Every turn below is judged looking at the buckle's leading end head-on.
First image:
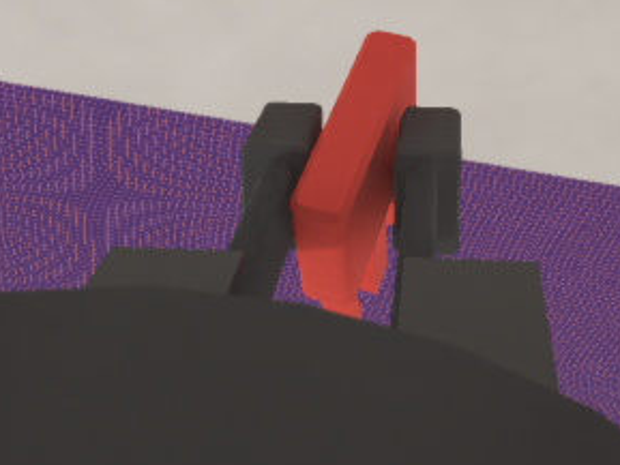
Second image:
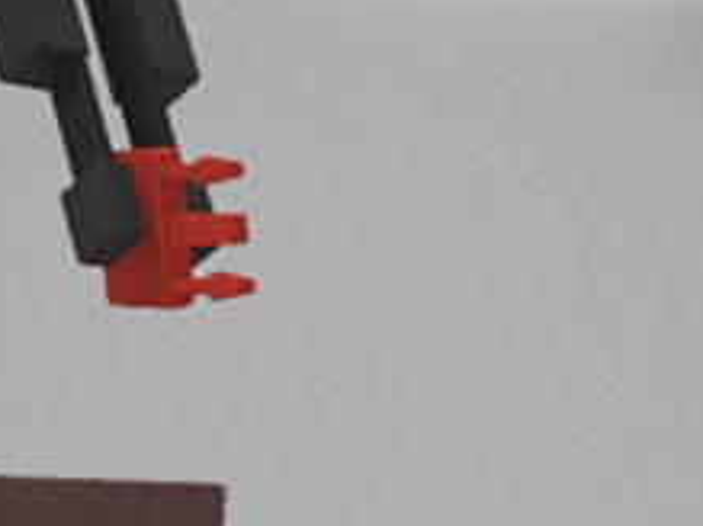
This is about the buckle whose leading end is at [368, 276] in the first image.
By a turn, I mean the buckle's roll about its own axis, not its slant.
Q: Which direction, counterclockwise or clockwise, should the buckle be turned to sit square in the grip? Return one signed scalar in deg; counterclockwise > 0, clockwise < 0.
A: -14

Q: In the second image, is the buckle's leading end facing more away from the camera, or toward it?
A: Toward

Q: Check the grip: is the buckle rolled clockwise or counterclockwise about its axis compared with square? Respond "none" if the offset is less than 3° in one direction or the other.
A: Counterclockwise
